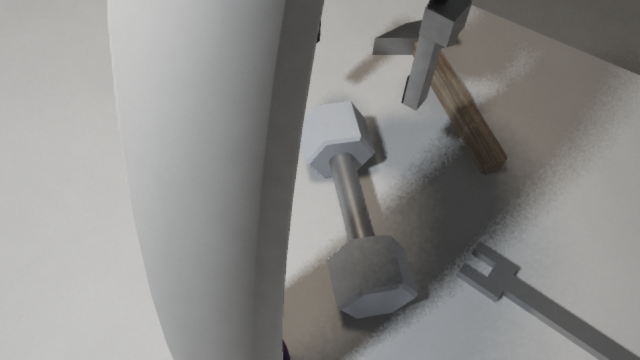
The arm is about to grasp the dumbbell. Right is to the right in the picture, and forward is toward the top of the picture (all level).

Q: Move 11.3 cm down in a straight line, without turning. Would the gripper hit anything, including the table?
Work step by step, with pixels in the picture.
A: Path of the gripper's tip: (359, 70) to (348, 144)
Height above the table: 10.7 cm to -0.6 cm
After 10.8 cm, a finger hits the table at (394, 161).
Answer: Yes.
